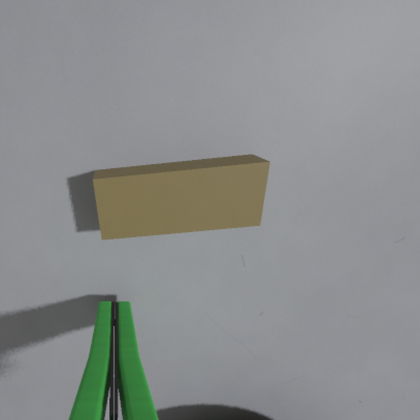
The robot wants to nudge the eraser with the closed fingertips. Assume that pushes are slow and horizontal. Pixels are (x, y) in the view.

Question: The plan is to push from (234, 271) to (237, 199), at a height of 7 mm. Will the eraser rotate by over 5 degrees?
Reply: Yes.
